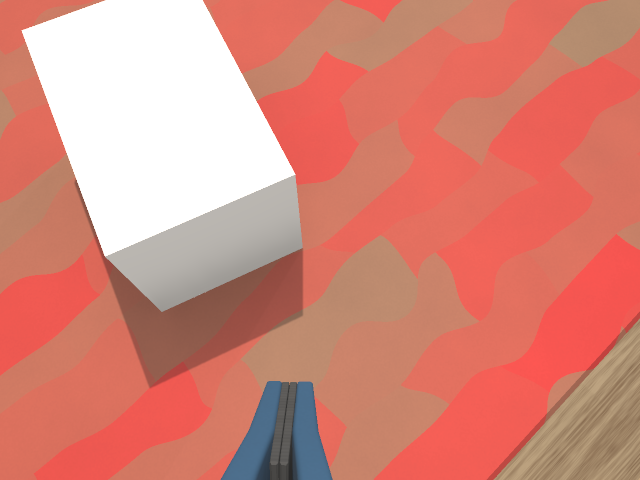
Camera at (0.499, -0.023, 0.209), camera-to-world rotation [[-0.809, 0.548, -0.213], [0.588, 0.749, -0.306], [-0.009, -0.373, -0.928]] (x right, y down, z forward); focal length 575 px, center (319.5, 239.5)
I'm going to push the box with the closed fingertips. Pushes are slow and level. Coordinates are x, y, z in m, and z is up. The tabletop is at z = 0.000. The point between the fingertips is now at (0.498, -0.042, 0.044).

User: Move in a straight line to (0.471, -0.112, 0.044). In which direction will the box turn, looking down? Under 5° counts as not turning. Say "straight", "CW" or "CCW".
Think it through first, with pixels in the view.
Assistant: The push goes from (289, 410) to (233, 178).
In the view, it goes mostly up.
The center of mass is at (173, 148). Projected to the push's height, it's at (163, 125).
The push's line passes right of the center of mass.
Pushing up, right of the center of mass, turns it counterclockwise.
Answer: CCW

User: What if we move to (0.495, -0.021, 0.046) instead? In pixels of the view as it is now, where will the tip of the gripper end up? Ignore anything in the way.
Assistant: (341, 471)

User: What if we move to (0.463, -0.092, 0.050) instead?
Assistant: (288, 203)
